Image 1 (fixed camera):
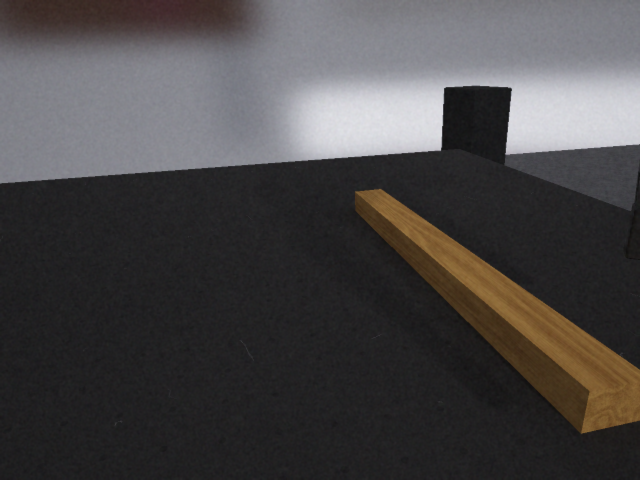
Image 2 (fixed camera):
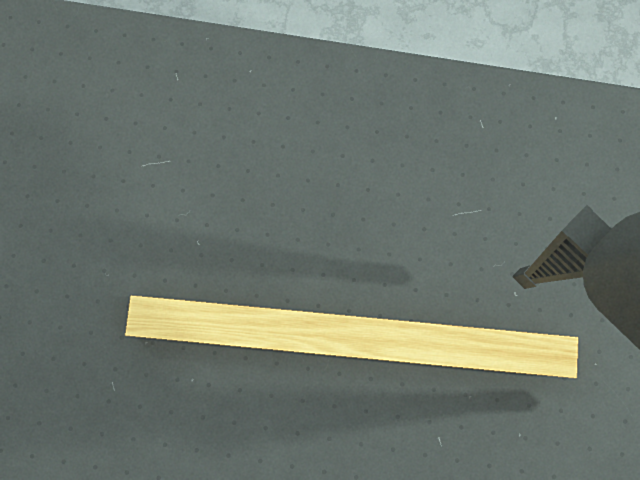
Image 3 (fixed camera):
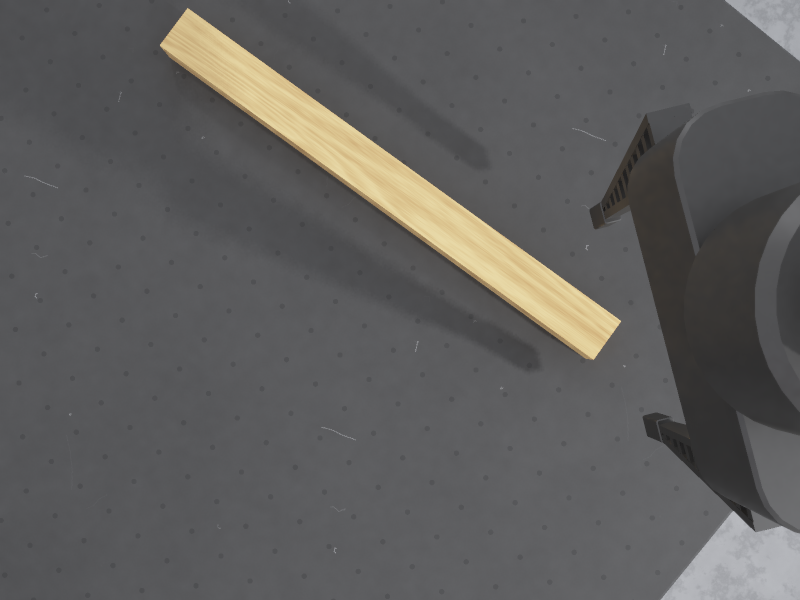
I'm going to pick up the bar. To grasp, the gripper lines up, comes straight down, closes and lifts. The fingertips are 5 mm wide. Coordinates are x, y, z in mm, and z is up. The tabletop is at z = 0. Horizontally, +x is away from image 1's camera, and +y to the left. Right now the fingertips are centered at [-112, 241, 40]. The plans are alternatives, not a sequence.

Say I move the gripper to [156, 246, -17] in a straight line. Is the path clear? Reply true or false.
false

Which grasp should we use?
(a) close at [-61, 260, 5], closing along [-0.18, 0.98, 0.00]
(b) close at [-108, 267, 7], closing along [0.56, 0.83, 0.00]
(a)

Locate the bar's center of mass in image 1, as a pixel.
[436, 256]

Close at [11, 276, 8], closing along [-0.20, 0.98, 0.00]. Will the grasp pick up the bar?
Yes.

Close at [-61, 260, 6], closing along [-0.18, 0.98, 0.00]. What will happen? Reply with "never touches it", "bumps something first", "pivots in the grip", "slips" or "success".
success

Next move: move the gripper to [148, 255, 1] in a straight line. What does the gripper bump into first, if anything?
The bar
